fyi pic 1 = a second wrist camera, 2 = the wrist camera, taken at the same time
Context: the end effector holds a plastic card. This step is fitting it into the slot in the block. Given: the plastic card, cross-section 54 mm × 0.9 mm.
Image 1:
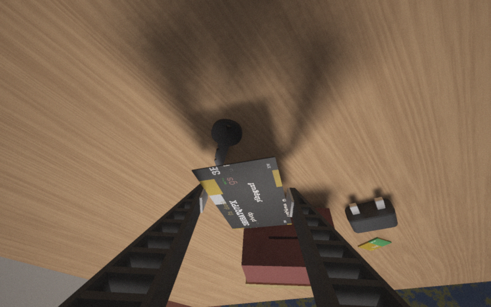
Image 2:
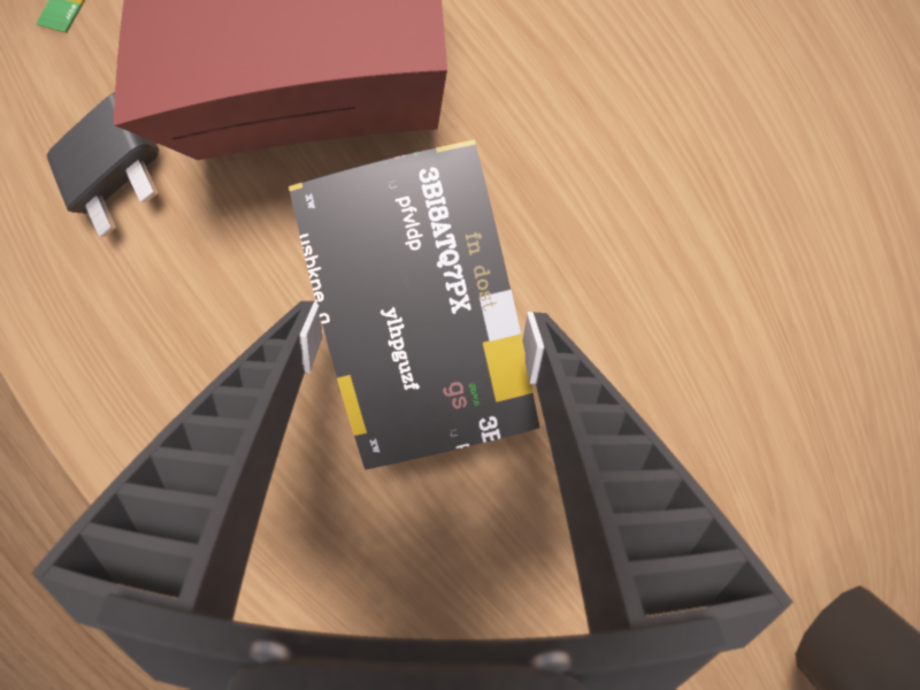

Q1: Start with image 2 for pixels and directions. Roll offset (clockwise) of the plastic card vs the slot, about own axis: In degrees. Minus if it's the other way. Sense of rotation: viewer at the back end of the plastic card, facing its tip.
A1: -1
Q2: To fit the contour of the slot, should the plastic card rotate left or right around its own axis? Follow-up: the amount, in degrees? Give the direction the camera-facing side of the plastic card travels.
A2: 1° right
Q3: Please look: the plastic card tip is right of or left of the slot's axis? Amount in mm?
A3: 34 mm right
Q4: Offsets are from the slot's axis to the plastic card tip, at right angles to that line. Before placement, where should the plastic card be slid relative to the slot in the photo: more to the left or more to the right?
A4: It should be slid more to the left.
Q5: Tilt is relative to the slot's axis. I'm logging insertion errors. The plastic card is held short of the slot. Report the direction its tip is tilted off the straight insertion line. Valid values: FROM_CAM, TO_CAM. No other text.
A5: FROM_CAM
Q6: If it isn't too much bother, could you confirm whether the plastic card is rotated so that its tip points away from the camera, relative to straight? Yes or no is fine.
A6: Yes
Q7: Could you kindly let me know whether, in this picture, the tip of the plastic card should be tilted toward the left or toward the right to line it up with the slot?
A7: The tip should be tilted toward the right.
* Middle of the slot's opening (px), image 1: (299, 237)
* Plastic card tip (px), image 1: (261, 226)
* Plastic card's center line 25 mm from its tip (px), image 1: (254, 212)
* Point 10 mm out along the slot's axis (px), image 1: (300, 232)
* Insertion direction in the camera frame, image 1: [0.11, 0.72, 0.69]
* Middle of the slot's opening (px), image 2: (258, 122)
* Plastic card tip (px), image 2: (380, 160)
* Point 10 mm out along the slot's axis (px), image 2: (259, 155)
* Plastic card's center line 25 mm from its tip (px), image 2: (401, 246)
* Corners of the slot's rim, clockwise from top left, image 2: (171, 138), (353, 107), (355, 109), (174, 140)
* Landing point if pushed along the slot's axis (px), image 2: (377, 109)
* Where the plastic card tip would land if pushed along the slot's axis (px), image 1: (262, 234)
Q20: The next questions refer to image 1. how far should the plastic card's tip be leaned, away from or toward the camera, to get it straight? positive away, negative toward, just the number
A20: -2°
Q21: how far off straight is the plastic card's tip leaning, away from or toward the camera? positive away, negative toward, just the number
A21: +2°
